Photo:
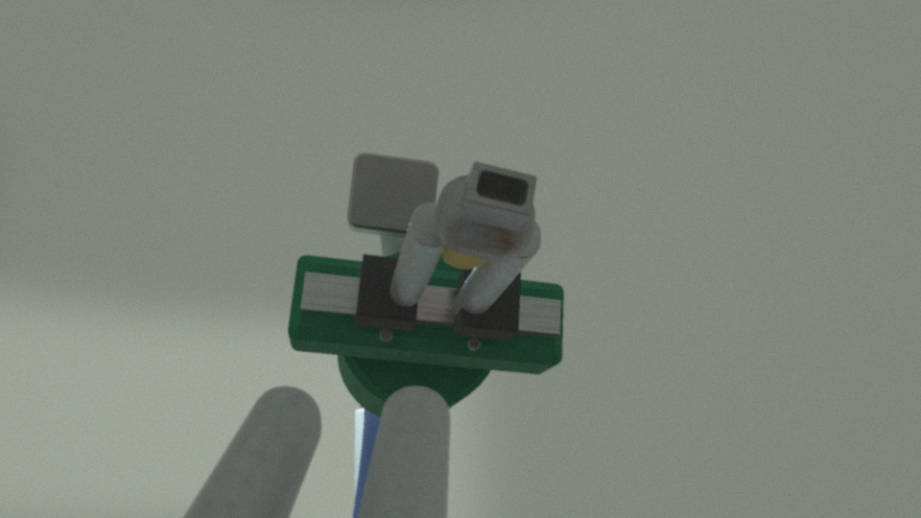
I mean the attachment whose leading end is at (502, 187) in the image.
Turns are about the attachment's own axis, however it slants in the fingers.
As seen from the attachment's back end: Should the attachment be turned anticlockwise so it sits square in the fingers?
No
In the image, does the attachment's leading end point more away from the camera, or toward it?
Toward
